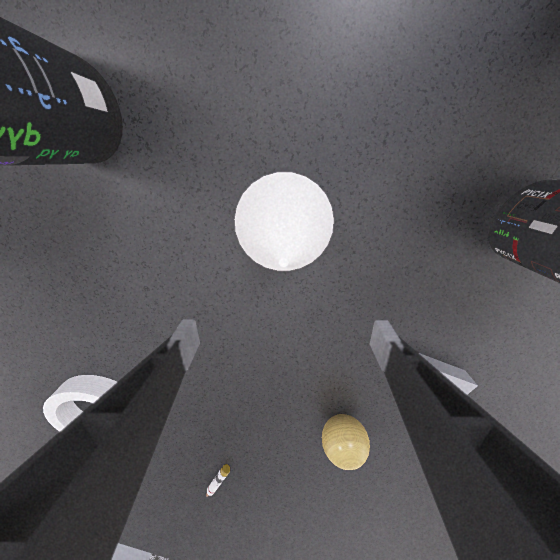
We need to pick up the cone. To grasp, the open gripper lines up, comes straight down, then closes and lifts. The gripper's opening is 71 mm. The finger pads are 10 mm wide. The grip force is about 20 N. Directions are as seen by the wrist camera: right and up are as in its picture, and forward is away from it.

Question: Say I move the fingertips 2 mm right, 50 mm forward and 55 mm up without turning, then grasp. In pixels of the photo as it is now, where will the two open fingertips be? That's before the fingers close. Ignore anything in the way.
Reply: (228, 226) and (342, 225)

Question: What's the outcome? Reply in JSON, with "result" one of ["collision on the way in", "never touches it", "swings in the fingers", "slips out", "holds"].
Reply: {"result": "slips out"}
